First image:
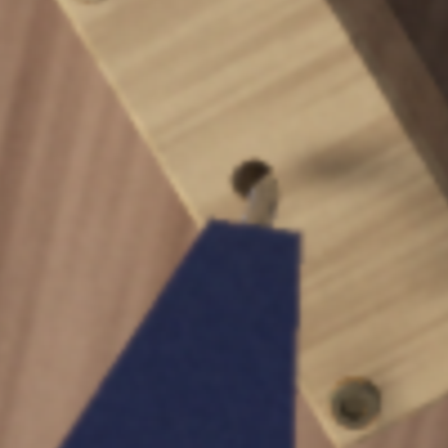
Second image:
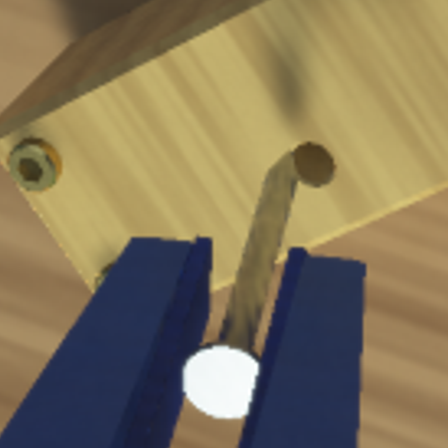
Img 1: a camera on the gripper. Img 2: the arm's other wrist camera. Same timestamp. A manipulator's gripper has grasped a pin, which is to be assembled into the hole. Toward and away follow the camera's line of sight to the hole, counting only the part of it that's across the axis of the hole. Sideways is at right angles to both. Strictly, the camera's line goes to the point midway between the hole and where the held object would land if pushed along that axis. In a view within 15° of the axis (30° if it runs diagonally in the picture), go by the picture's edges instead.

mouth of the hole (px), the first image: (254, 181)
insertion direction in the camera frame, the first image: [0.05, -0.15, 0.99]
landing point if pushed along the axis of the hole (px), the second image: (294, 143)
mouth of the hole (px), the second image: (311, 164)
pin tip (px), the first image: (272, 172)

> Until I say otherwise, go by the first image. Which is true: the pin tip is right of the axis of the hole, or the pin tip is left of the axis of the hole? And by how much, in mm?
right, 1.4 mm

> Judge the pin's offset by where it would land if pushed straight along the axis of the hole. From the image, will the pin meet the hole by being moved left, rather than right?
Yes
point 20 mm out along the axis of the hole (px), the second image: (240, 273)
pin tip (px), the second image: (289, 151)

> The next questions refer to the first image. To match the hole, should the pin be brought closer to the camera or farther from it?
Farther

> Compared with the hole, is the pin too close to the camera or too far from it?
Too close
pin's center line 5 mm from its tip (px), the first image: (265, 196)

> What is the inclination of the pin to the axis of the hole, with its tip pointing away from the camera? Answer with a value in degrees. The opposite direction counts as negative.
-11

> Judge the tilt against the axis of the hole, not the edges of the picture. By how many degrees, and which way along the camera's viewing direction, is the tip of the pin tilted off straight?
11° toward the camera
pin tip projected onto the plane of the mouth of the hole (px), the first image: (274, 167)
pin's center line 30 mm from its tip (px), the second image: (238, 333)
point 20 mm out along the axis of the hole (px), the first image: (224, 249)

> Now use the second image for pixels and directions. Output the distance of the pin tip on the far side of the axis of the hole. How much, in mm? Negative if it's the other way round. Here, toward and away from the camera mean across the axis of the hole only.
-1.0

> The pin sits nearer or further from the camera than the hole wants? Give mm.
Nearer, 1.0 mm.
